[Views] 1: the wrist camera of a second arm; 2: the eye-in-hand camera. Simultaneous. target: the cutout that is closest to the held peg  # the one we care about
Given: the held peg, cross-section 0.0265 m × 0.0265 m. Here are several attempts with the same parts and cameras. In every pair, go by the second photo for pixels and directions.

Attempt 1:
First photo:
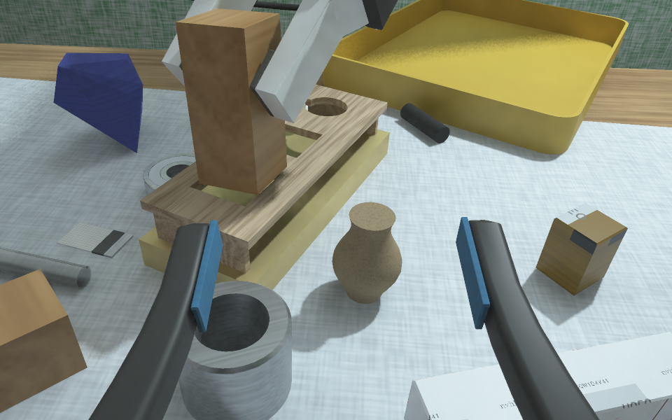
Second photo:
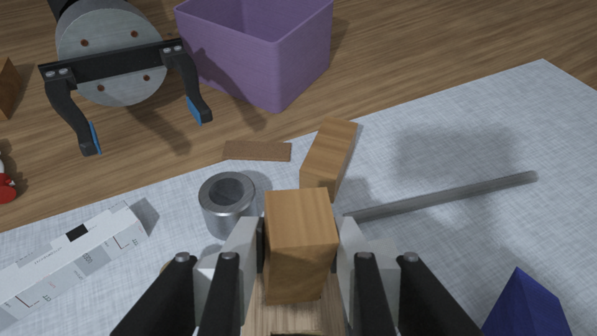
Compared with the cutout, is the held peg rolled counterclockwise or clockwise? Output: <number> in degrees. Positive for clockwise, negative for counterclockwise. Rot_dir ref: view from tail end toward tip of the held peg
-5

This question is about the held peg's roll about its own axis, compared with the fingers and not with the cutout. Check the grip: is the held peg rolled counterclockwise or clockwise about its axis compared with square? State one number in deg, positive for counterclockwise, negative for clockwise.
8

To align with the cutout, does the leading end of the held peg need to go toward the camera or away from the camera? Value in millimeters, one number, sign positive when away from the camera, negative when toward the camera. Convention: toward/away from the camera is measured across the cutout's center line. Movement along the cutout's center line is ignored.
2.5

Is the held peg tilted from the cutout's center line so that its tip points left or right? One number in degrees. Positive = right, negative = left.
-5
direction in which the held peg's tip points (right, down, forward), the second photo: [-0.09, 0.63, 0.77]

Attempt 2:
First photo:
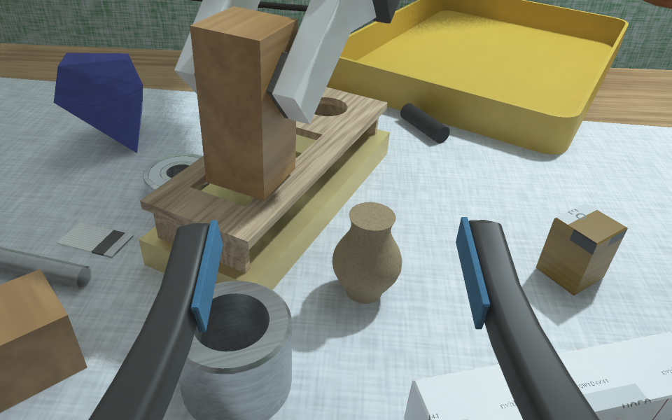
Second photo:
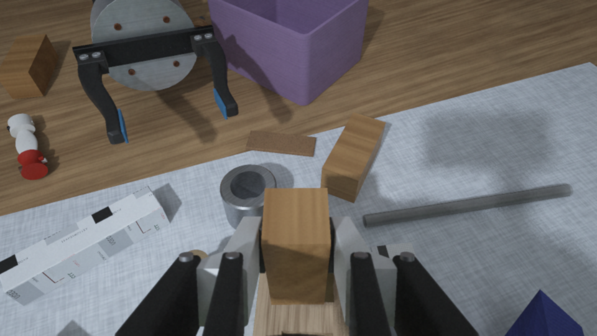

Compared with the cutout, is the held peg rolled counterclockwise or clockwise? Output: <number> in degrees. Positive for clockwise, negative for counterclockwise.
-3

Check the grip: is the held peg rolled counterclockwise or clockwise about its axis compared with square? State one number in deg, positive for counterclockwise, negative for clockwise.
0

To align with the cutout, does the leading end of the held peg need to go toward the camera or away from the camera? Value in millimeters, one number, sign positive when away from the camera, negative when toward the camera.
3.1

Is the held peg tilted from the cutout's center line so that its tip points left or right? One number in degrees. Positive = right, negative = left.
1
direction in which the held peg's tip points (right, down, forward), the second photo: [0.01, 0.65, 0.76]

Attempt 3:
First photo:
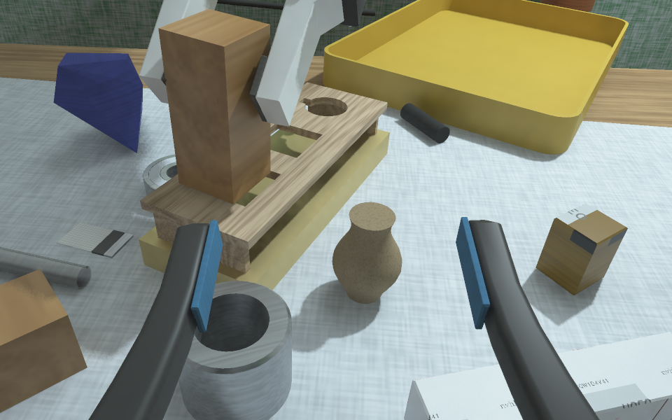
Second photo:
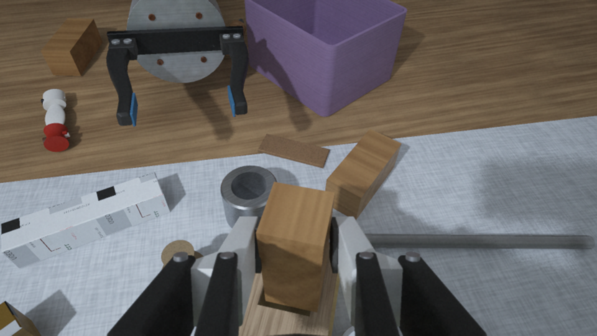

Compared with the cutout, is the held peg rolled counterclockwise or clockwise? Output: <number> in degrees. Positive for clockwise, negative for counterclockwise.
1

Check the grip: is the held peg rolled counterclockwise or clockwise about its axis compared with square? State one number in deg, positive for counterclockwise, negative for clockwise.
-13

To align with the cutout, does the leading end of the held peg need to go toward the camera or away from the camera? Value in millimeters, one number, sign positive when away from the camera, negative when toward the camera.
-1.4

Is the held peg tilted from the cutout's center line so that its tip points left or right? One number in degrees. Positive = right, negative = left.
1
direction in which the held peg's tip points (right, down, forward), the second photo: [0.00, 0.68, 0.73]
